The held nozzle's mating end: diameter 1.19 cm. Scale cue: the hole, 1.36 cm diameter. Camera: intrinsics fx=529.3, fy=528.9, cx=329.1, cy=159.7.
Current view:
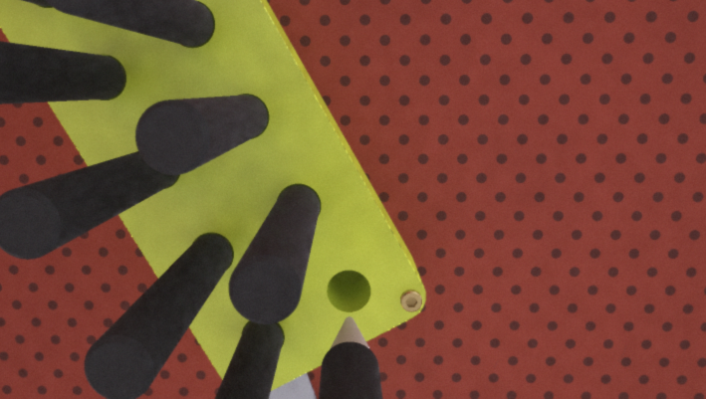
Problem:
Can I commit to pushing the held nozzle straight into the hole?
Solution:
Yes. It's lined up and straight, so guide it straight in.
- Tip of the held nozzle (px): (349, 320)
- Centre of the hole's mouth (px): (348, 291)
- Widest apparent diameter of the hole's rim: 44 px
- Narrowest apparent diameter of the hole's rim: 42 px
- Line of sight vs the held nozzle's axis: 25 degrees
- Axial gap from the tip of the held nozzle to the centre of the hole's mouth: 20.9 mm
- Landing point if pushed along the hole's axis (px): (348, 291)
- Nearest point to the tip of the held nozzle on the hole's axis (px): (349, 320)
